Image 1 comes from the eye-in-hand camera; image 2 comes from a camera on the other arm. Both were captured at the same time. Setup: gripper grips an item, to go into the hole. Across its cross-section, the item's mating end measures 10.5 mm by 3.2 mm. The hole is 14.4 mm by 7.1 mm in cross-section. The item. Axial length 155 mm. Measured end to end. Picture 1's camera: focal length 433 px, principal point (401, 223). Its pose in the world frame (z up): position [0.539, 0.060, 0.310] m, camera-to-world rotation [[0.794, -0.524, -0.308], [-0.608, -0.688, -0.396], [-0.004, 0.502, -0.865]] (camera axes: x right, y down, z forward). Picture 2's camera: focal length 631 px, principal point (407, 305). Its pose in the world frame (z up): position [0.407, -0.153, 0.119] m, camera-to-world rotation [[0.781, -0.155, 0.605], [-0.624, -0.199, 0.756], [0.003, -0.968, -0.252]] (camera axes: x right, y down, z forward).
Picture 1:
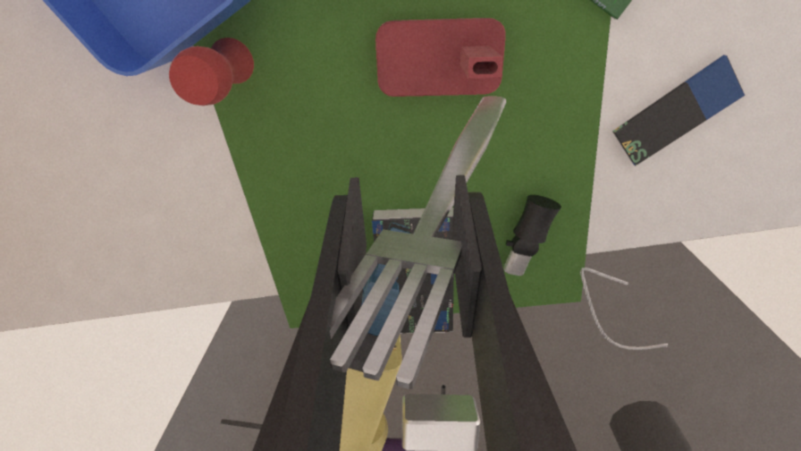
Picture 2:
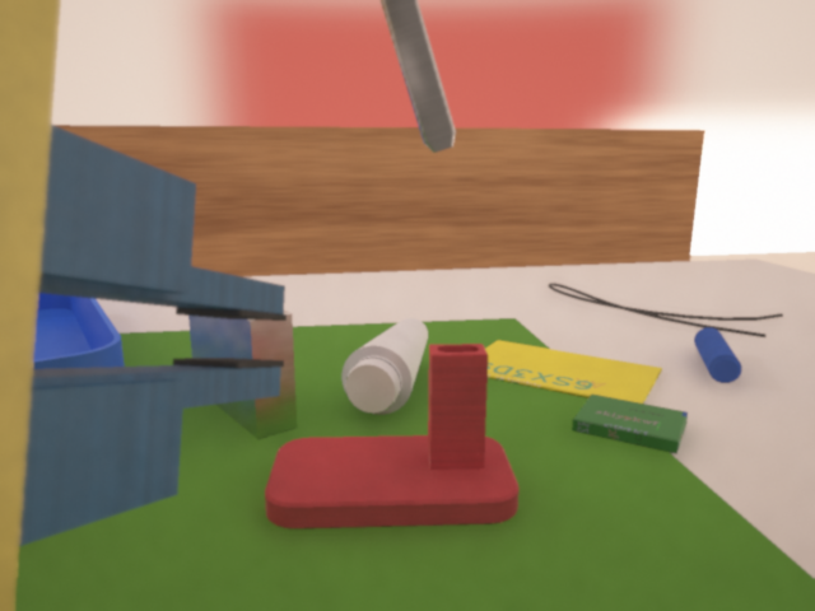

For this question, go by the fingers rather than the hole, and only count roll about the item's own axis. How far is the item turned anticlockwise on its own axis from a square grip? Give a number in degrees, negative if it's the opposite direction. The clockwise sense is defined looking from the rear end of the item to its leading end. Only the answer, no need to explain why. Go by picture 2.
0
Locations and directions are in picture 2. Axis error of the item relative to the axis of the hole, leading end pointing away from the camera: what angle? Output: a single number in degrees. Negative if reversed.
3
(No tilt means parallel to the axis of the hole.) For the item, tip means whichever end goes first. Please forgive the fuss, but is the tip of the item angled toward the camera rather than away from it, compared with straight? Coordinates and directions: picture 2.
No
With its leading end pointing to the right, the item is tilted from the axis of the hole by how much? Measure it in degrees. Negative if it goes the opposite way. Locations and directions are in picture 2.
18
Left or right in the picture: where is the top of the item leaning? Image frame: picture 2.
Left
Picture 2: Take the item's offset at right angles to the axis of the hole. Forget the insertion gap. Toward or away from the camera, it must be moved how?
Away from the camera
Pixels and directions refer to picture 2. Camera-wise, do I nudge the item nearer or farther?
farther
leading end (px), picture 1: (495, 98)
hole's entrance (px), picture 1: (485, 67)
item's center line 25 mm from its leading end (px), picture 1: (486, 115)
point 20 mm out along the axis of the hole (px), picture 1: (491, 75)
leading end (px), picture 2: (443, 149)
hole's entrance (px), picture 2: (458, 348)
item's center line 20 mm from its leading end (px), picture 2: (423, 84)
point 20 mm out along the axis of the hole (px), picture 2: (459, 291)
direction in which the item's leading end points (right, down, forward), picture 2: [0.31, 0.91, 0.27]
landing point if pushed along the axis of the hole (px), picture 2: (439, 349)
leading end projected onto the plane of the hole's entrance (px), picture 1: (474, 69)
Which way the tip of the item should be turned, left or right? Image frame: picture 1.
It should be turned to the left.
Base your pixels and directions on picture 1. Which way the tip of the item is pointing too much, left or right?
It points too much to the right.
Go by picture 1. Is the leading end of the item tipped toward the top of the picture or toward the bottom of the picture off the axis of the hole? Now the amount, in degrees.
1° up
